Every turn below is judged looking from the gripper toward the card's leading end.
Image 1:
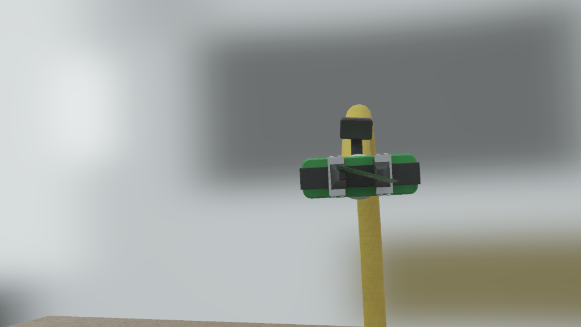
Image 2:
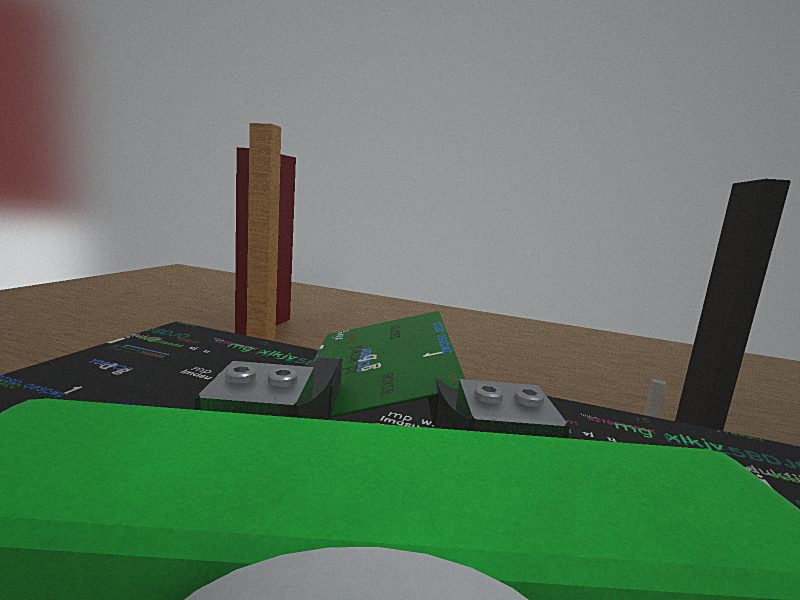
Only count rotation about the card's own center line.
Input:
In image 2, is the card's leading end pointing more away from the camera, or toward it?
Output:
away
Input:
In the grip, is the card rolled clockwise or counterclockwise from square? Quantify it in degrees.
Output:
17 degrees counterclockwise
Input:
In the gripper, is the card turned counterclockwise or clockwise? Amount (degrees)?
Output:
17 degrees counterclockwise
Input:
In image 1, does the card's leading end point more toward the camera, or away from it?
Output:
toward
